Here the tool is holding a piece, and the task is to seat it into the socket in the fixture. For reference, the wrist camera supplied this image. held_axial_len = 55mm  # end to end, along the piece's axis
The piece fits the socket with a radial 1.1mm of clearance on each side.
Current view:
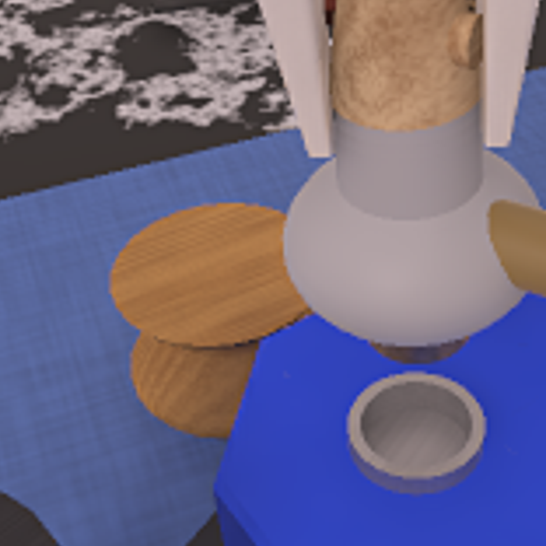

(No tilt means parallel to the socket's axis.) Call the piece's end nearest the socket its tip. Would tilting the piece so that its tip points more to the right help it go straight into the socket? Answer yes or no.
no
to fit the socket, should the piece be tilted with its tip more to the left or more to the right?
left
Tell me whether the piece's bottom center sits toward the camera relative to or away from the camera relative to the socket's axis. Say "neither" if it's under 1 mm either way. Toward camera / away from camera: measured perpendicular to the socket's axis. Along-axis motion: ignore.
toward
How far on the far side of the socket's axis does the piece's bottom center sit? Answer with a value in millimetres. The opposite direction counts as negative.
-2.4
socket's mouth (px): (416, 423)
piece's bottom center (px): (418, 326)
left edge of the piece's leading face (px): (366, 327)
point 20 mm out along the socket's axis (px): (417, 336)
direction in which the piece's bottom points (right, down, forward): [0.07, 0.72, 0.69]
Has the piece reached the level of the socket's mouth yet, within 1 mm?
no
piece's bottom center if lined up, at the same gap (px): (418, 315)
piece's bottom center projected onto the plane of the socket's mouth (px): (416, 434)
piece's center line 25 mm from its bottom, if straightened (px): (421, 189)
